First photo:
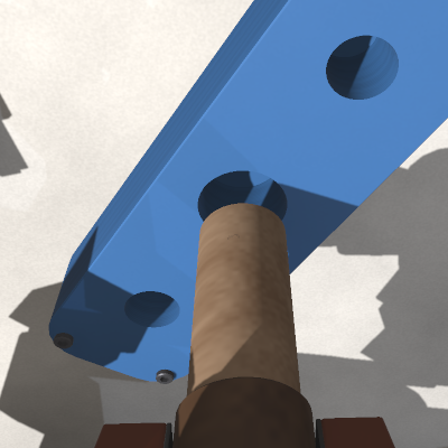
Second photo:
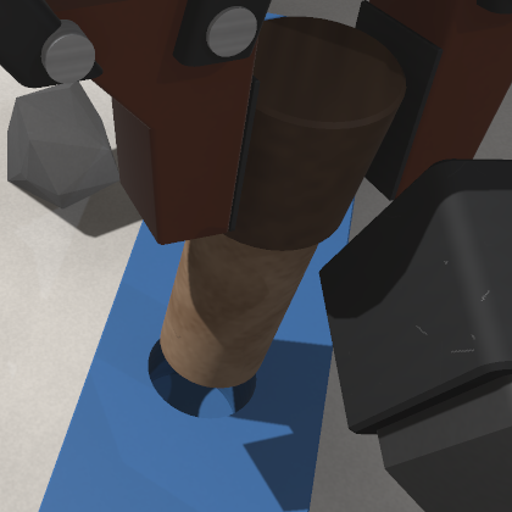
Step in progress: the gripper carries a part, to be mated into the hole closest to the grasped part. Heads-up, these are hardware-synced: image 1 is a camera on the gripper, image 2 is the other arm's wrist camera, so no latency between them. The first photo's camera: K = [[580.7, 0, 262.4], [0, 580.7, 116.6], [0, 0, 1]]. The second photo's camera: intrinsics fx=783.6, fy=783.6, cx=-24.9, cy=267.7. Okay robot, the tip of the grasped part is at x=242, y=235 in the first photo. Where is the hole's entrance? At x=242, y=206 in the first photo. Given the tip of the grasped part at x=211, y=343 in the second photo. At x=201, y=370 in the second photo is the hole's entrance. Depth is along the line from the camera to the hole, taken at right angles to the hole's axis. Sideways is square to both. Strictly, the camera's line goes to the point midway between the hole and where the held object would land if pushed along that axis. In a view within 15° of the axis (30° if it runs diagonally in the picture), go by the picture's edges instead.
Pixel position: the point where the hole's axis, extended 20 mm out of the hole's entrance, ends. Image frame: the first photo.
x=243, y=282

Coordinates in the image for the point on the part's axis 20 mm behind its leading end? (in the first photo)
x=243, y=323

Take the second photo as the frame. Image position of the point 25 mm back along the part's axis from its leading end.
x=246, y=247

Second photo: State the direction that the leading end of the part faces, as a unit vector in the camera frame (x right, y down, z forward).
[0.04, 0.62, 0.79]

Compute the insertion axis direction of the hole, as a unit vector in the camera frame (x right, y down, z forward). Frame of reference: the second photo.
[0.04, 0.62, 0.79]

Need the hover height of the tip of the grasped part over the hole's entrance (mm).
8.5

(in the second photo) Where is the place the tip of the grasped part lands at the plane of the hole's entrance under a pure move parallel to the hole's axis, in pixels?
x=201, y=370

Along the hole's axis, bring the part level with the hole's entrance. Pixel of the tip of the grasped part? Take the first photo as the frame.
x=242, y=206

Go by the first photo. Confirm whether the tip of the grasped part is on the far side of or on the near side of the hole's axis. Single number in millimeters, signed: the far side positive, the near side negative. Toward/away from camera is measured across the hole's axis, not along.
0.0

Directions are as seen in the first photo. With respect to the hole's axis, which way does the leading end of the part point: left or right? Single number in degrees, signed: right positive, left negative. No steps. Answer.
0
